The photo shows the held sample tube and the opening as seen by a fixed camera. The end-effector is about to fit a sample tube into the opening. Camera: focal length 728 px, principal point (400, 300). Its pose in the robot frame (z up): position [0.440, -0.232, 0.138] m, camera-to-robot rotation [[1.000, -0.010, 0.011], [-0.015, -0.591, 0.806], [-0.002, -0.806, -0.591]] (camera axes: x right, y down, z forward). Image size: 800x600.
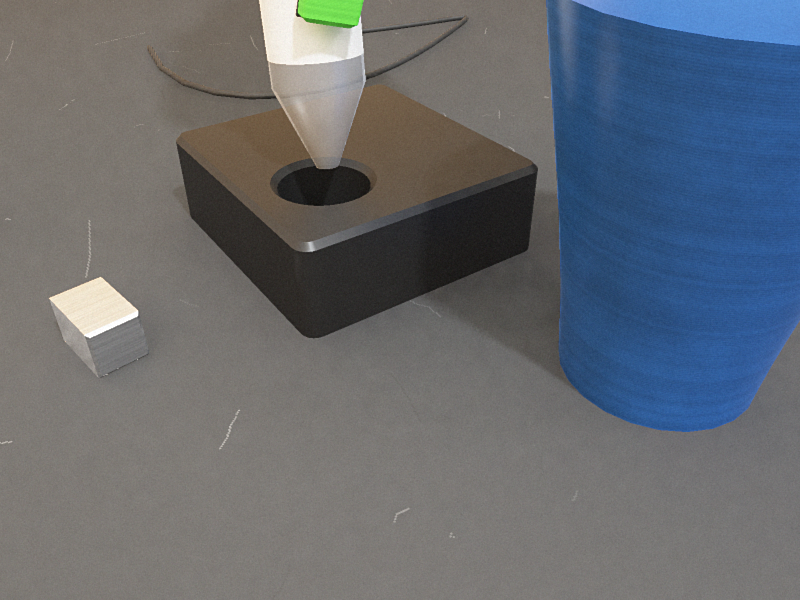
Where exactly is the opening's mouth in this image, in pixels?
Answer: (323, 179)
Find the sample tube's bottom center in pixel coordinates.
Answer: (327, 165)
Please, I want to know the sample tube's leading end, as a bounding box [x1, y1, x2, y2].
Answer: [316, 162, 338, 169]
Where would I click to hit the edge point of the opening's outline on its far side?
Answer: (322, 159)
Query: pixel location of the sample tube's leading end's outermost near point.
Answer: (327, 169)
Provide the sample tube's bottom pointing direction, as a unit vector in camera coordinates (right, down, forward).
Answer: [0.06, 0.88, 0.47]
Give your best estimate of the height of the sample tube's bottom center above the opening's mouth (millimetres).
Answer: 3.1 mm
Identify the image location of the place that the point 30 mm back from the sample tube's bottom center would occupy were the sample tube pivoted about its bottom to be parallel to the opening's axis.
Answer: (321, 71)
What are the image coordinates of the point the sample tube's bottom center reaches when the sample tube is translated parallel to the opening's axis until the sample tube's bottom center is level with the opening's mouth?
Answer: (328, 174)
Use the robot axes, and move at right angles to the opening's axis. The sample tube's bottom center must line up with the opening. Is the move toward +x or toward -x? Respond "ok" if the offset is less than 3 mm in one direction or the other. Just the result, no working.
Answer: ok
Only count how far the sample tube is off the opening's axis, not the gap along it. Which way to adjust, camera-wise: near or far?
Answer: Near.
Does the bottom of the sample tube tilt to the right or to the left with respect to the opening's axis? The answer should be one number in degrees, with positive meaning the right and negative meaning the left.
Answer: +2
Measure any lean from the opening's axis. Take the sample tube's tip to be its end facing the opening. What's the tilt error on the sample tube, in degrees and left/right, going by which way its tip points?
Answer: 2° right
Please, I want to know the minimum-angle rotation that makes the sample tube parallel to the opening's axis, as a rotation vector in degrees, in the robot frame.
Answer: [8, 3, 0]
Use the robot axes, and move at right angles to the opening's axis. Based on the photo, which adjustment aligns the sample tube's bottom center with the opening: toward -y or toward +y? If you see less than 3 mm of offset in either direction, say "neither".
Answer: -y
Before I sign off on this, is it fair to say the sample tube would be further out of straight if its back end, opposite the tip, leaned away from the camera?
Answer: Yes
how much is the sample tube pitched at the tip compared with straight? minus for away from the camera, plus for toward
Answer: +9°
